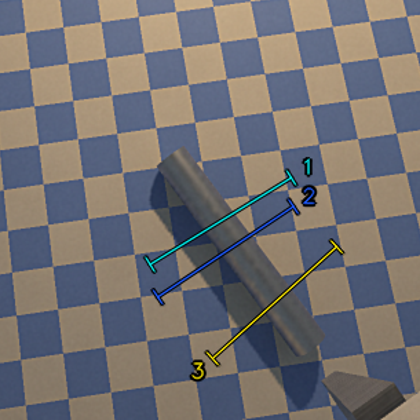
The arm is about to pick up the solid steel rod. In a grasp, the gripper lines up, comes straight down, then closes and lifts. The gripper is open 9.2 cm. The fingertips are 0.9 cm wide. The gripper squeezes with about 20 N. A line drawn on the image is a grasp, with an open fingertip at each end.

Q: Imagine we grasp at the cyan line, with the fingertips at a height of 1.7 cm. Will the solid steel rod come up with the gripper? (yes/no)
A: no
